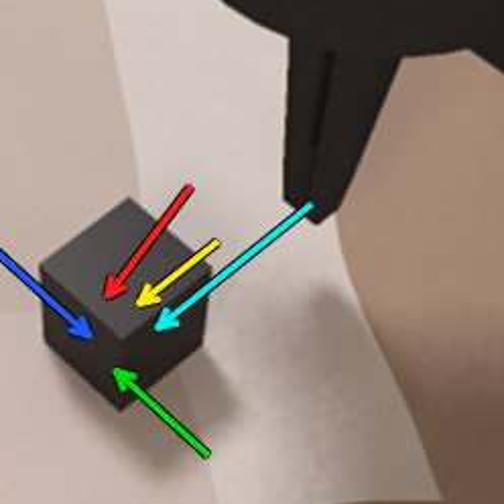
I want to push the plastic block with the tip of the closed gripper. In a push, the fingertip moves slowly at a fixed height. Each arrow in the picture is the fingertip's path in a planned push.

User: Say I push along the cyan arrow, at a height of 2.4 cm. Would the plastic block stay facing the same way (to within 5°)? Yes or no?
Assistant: No
